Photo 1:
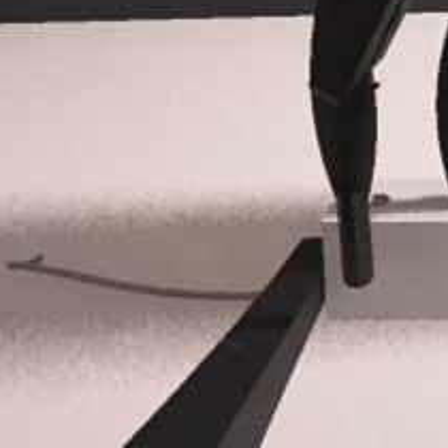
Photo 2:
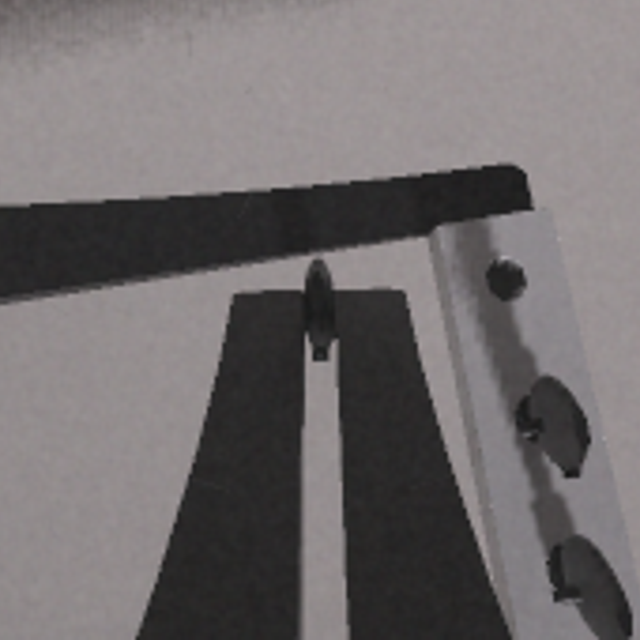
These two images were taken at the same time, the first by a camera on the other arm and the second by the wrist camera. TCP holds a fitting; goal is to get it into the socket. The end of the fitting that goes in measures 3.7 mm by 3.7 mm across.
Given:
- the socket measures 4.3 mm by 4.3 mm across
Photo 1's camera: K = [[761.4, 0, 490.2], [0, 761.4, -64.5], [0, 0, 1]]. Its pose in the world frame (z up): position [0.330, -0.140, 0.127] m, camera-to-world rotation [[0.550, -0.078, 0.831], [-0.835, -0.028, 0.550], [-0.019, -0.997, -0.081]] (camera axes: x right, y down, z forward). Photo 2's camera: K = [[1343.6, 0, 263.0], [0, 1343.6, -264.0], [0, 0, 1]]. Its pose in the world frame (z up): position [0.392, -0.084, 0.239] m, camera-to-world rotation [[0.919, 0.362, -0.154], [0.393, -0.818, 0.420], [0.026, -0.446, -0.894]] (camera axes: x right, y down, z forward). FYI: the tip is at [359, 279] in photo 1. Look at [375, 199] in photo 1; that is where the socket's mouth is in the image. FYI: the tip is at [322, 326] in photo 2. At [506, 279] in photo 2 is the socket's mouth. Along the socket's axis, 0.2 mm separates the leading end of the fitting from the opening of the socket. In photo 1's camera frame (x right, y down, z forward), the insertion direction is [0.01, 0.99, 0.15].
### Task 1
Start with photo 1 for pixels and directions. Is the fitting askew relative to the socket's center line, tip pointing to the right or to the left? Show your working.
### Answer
Tip at [359, 279]
30 mm back along its center line: [339, 56]
If it were straight, that would be at [349, 56]
The difference has a component of 9.9 px to the left
At about 8.26 px/mm, that's 9.9 / 8.26 = 1.2 mm
Its rear end leans asin(1.2 / 30) = 2° that way, so its tip points to the right
Answer: right
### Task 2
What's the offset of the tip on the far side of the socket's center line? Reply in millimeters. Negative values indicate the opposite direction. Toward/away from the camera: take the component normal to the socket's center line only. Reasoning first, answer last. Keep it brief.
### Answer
Tip at [359, 279], socket at [375, 199]
Gap along the axis ≈ 0.2 mm
Pushed straight in, it lands at [359, 281]
Its miss has a component of 78.7 px nearer to the camera
Scale that way ≈ 3.71 px/mm
Offset = 78.7 / 3.71 = 21.2 mm
Answer: -21.2
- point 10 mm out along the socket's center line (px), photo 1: [373, 139]
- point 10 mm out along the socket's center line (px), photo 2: [517, 273]
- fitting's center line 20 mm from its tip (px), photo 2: [320, 311]
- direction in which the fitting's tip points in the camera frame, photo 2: [0.05, 0.46, 0.88]
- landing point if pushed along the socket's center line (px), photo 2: [322, 326]
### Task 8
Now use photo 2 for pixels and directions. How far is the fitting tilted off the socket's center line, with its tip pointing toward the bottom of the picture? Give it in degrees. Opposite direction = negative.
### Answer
2
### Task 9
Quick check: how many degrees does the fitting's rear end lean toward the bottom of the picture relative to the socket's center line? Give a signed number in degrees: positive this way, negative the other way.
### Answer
-2
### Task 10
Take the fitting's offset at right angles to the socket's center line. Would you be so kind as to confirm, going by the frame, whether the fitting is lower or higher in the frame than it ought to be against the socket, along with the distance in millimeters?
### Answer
Lower, 4.8 mm
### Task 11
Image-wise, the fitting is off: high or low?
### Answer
Low
